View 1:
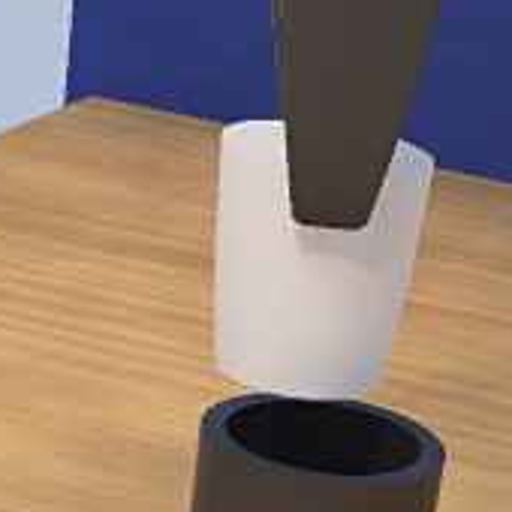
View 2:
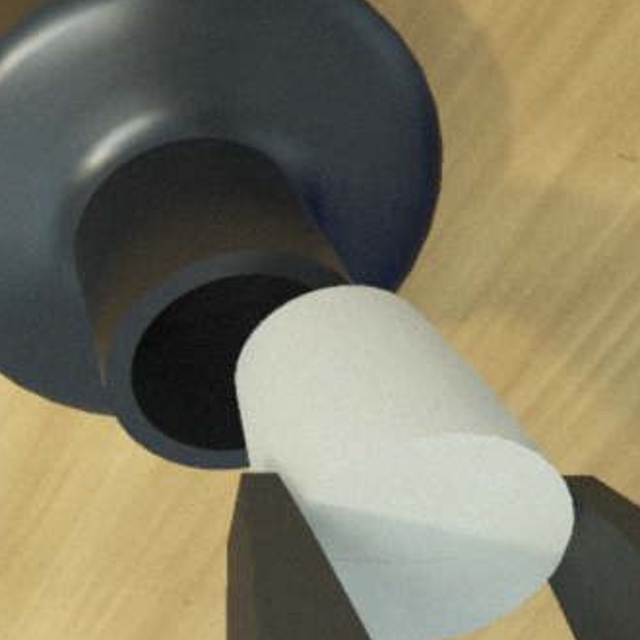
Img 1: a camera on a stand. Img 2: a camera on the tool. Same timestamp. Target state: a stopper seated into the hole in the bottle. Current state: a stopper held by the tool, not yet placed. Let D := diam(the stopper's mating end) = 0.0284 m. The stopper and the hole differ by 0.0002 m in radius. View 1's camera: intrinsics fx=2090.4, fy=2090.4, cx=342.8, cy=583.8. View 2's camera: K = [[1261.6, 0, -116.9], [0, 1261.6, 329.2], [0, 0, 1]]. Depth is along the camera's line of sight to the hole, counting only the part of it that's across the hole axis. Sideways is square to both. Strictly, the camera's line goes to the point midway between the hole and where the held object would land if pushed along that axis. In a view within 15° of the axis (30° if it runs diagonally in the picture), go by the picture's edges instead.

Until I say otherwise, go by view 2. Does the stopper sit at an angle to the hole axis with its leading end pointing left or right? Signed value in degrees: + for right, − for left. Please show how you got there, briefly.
Leading end at (333, 368)
30 mm back along its center line: (414, 526)
If it were straight, that would be at (414, 526)
The difference has a component of 0.0 px left
At about 9.79 px/mm, that's 0.0 / 9.79 = 0.0 mm
Its tail end leans asin(0.0 / 30) = 0° that way
Final answer: 0
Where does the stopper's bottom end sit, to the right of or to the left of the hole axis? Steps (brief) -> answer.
Leading end at (333, 368), hole at (238, 366)
Gap along the axis ≈ 6.2 mm
Pushed straight in, it lands at (319, 341)
Its miss has a component of 84.0 px right
Scale that way ≈ 7.84 px/mm
Offset = 84.0 / 7.84 = 10.7 mm
Final answer: right
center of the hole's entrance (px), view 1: (323, 436)
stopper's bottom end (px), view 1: (297, 369)
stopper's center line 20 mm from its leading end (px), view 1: (316, 237)
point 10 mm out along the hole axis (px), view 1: (333, 371)
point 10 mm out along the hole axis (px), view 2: (256, 411)
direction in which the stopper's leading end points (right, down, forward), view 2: [0.01, -0.54, 0.84]
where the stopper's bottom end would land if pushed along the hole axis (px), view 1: (292, 409)
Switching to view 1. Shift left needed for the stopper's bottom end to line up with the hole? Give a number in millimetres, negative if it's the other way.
-5.1
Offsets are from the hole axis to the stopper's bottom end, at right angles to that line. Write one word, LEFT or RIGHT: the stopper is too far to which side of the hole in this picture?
LEFT
